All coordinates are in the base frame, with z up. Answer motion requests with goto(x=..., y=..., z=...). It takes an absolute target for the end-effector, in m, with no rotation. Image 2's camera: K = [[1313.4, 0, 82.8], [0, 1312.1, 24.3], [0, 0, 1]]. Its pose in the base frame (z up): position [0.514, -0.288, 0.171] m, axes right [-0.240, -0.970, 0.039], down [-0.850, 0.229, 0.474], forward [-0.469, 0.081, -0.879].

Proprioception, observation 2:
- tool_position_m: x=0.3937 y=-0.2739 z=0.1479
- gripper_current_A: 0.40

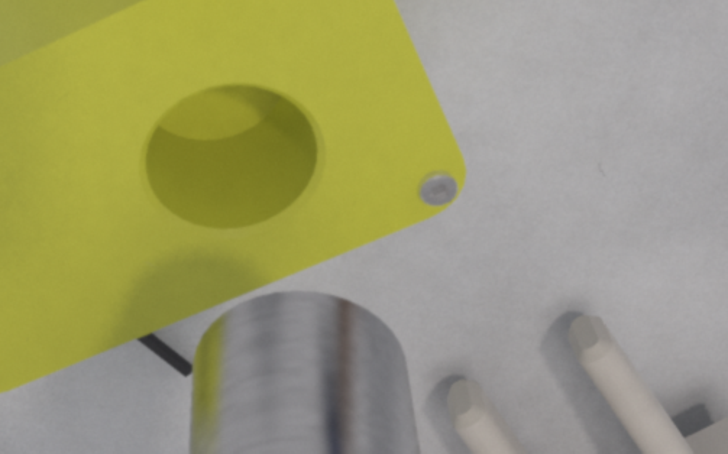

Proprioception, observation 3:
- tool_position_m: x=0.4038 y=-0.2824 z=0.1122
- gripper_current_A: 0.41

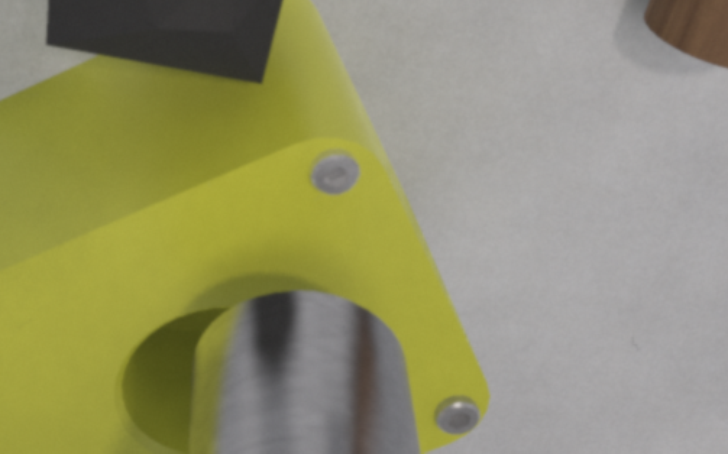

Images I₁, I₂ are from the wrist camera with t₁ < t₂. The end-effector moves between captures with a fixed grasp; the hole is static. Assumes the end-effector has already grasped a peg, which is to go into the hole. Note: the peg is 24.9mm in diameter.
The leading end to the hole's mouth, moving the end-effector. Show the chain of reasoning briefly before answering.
Now at x=0.4038 y=-0.2824 z=0.1122
Move by x=-0.0145 y=0.0101 z=-0.0146
x: 0.4038 - 0.0145 = 0.3893
y: -0.2824 + 0.0101 = -0.2723
z: 0.1122 - 0.0146 = 0.0976
So: goto(x=0.3893, y=-0.2723, z=0.0976)
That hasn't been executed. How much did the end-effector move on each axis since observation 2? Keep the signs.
x=0.0101 y=-0.0085 z=-0.0357
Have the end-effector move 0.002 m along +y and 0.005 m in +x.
goto(x=0.4088, y=-0.2804, z=0.1122)
